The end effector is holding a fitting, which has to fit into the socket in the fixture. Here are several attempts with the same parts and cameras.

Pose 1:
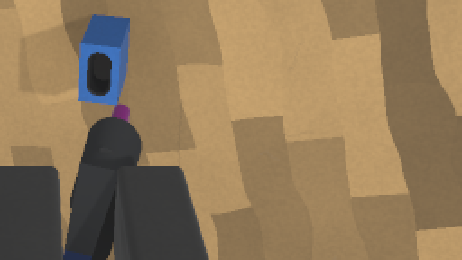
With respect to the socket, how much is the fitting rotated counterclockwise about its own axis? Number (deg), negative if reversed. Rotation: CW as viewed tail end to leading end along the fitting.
-3
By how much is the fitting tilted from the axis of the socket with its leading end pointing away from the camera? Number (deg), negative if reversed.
-10
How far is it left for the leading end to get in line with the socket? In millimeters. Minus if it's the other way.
6
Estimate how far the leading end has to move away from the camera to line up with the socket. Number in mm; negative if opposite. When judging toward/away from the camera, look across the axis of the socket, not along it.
2

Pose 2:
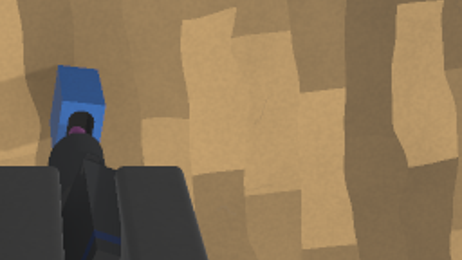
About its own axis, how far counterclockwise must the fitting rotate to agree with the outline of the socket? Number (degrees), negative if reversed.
13
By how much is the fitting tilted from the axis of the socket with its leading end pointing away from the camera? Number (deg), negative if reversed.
2
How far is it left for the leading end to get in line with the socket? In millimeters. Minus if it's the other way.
-1
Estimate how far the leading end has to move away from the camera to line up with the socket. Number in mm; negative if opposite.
0

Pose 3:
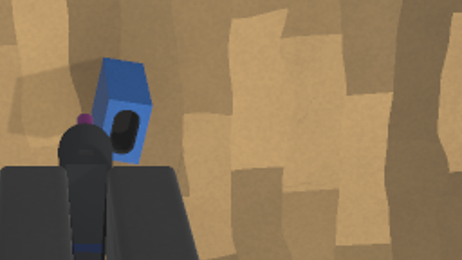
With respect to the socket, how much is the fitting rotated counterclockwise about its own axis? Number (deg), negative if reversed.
11
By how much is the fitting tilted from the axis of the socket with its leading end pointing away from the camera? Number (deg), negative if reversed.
0
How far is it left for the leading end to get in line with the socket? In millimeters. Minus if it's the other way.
-6
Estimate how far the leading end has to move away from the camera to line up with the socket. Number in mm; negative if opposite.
2
